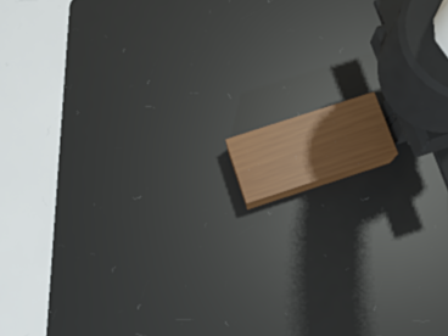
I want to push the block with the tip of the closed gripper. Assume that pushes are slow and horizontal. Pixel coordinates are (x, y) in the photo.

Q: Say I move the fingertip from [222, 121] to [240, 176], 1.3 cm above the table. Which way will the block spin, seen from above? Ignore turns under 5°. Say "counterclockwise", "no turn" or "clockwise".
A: counterclockwise
